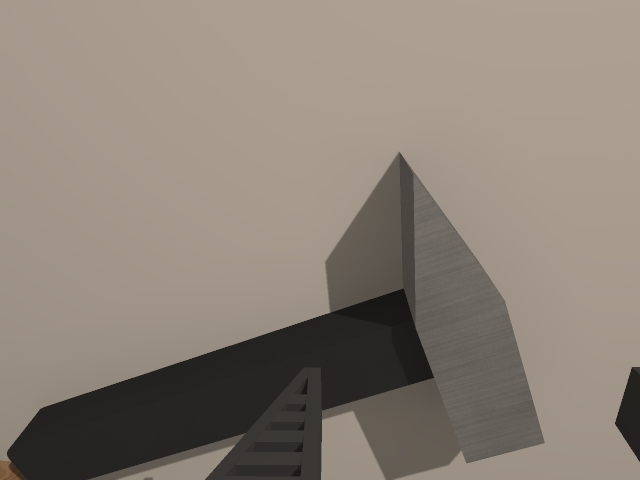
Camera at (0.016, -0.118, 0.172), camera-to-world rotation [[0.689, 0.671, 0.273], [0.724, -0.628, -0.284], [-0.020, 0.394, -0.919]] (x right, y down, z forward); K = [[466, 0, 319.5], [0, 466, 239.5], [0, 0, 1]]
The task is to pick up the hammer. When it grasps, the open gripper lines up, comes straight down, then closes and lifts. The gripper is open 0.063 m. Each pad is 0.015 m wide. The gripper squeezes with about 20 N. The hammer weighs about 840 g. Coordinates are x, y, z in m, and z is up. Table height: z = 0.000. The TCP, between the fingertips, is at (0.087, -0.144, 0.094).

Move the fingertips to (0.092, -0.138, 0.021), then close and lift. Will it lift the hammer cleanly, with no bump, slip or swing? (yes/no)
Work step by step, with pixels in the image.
Open fingertips: (347, 251) and (526, 250)
Their height above the table: 0.021 m
Way in: clear.
The fingers overlap it by 0.011 m from their tips.
Width at the pads: 0.027 m
Once gripped, the pads press on it about 15° from head-on.
Weight: about 840 g
Center of mass: (437, 339), 0.041 m horizontally from the middle of where it's gripped
That's more twist than the pads can resist.
Answer: no

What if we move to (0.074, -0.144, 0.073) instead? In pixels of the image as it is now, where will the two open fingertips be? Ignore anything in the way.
(288, 306) and (546, 305)

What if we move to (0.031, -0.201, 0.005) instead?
(119, 231) and (280, 229)

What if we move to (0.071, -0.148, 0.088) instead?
(256, 343) and (550, 343)

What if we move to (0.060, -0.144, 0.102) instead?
(220, 342) and (572, 341)

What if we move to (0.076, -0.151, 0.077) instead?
(270, 337) and (531, 337)
